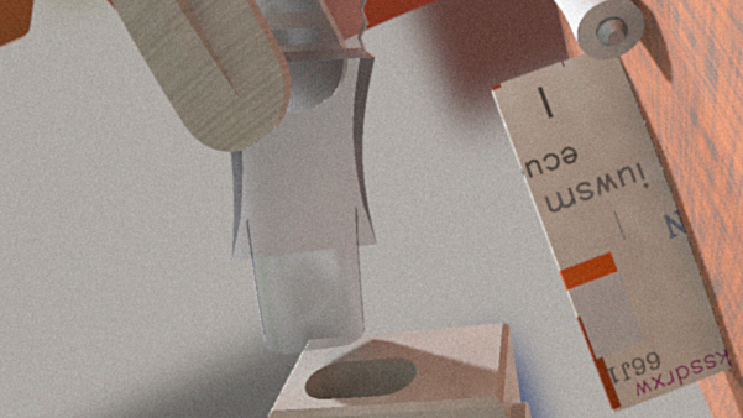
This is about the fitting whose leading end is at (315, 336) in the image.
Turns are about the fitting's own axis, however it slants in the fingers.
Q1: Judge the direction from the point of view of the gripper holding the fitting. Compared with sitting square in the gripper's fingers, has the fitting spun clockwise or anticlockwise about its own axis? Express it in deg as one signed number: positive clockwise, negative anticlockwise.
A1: -22

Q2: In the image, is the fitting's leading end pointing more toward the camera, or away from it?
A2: Away

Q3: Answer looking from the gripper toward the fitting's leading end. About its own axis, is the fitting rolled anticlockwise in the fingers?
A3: Yes
